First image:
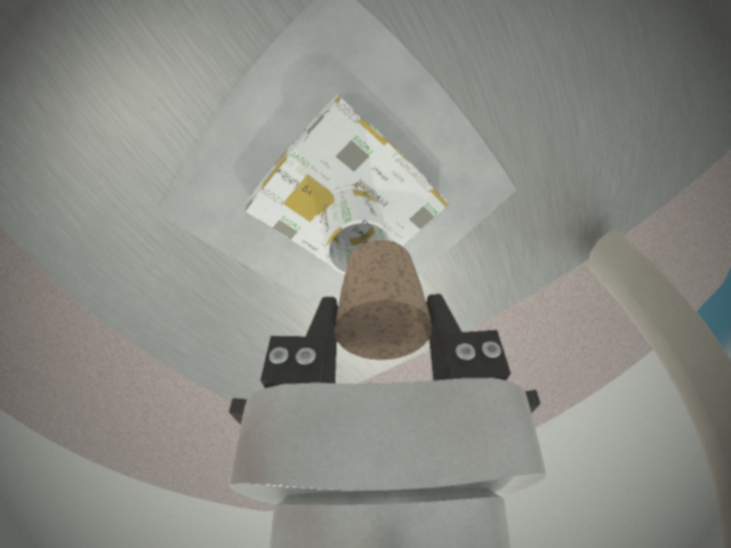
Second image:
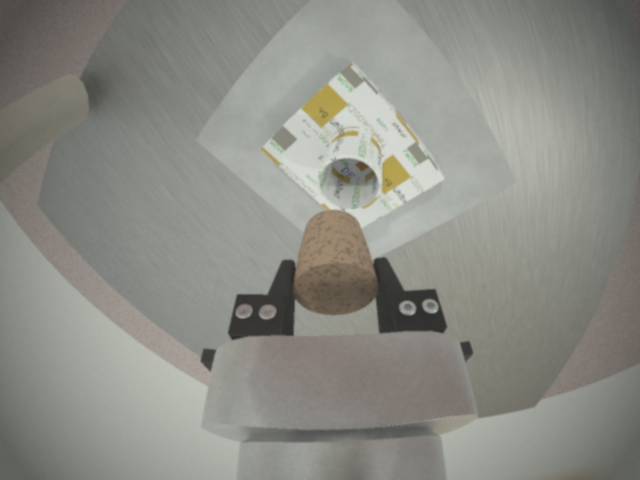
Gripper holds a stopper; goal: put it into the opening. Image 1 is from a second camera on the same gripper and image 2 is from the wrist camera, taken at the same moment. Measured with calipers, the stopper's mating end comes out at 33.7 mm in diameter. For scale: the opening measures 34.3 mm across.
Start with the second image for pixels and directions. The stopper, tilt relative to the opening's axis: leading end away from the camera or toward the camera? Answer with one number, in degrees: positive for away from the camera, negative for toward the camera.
3
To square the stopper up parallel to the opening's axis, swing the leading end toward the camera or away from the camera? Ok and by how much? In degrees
Toward, 3°
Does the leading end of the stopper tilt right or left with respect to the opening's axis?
Left
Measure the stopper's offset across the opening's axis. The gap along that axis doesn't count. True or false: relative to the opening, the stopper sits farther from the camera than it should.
True
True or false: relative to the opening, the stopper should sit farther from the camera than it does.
False
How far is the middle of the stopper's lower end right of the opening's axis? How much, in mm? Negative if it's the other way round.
-3
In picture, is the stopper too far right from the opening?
No
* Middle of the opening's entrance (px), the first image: [360, 250]
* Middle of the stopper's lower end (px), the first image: [380, 265]
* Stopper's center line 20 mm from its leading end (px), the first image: [381, 297]
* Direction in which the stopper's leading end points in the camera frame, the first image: [0.00, -0.66, 0.75]
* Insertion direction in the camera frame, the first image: [-0.18, -0.63, 0.76]
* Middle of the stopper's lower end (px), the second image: [332, 232]
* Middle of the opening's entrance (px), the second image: [348, 184]
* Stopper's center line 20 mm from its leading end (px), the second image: [334, 260]
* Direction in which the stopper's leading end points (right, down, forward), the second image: [0.00, -0.66, 0.75]
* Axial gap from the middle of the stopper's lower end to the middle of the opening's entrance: 30 mm
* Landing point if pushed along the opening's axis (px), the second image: [340, 200]
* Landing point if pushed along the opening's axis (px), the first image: [368, 231]
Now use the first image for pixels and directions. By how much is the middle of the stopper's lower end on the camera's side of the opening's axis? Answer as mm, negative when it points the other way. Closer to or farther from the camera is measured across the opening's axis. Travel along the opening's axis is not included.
10
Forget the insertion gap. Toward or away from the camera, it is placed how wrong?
Too much toward the camera
